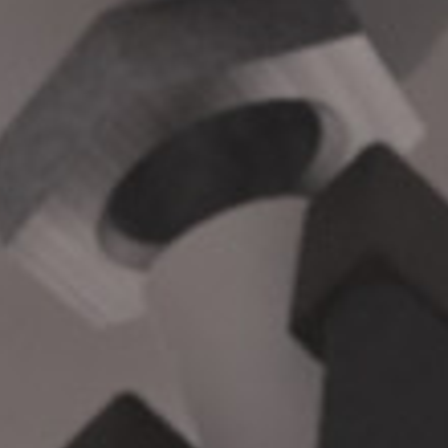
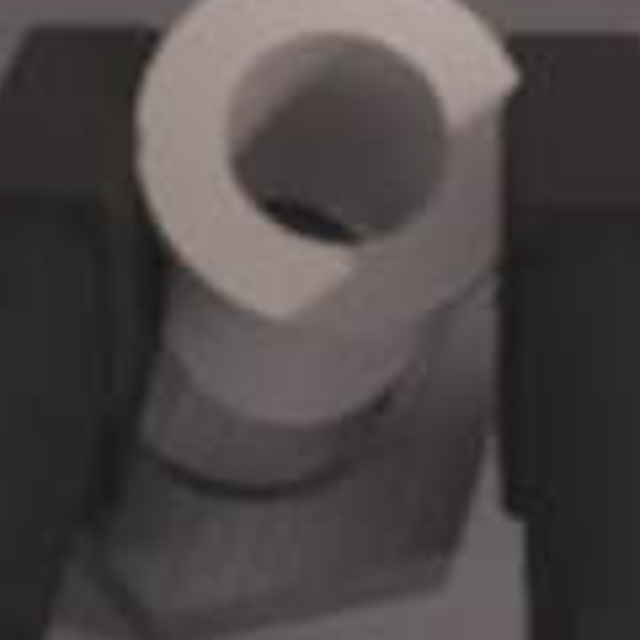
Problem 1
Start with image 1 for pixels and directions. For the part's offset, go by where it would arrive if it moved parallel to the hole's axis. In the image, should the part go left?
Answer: No

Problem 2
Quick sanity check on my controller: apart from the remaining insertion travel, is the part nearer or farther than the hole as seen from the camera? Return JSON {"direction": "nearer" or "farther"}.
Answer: {"direction": "farther"}
